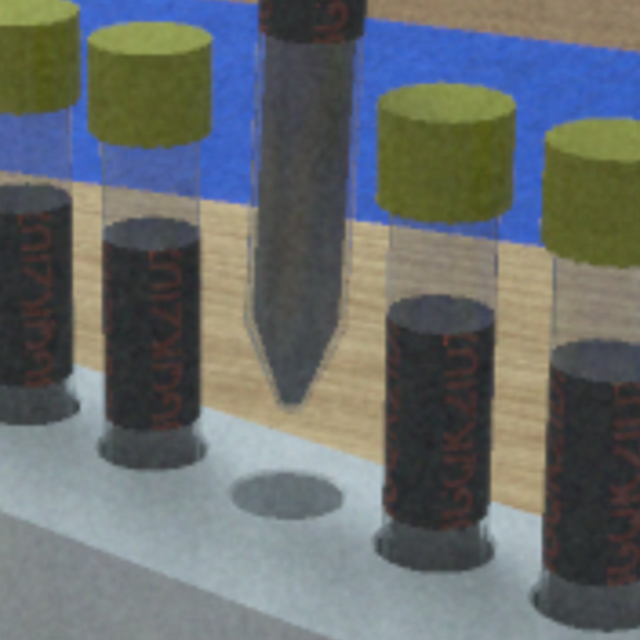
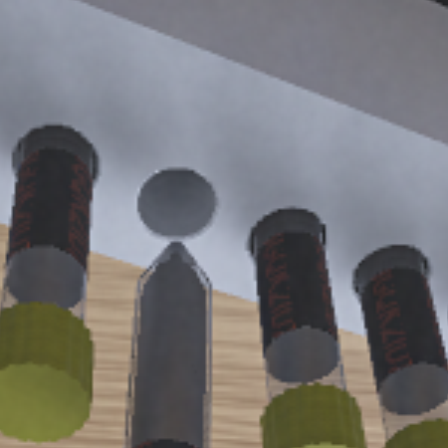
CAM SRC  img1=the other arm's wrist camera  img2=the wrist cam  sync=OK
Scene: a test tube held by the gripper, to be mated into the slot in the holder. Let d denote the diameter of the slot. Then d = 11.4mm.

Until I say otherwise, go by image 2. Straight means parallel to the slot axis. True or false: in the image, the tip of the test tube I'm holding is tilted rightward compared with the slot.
True
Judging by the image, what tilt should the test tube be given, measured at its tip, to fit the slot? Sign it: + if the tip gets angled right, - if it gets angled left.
-3°
